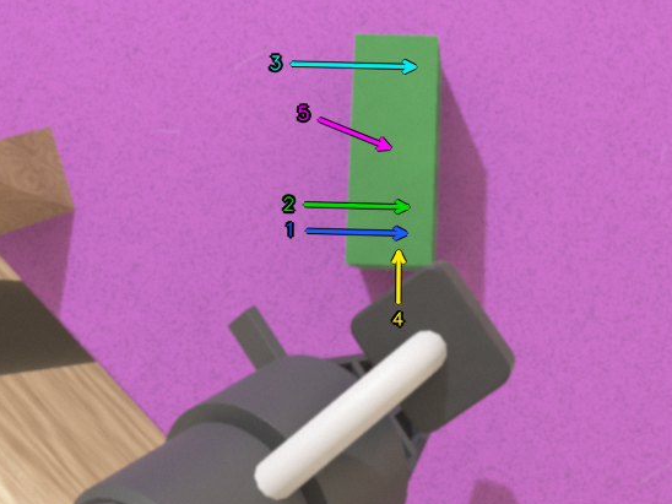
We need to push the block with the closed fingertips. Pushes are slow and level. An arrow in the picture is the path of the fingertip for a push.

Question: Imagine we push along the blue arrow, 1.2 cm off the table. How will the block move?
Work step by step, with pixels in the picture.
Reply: The push goes from (307, 230) to (405, 233).
In the picture, it goes mostly right.
The center of mass is at (397, 157). Projected to the push's height, it's at (399, 162).
The push's line passes below the center of mass.
Pushing right, below the center of mass, turns it counterclockwise.
Answer: It slides, and turns counterclockwise by about 25° (seen from above).
